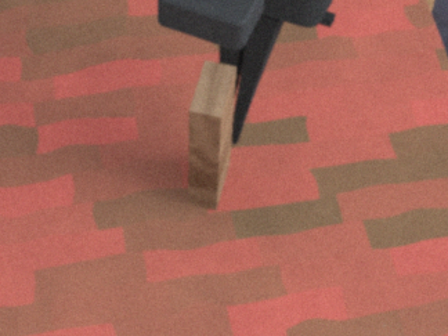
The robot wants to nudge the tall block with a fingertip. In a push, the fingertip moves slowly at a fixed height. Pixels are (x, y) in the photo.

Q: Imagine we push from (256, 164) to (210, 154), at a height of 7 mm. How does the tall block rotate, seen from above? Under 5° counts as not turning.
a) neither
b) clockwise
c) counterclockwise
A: c
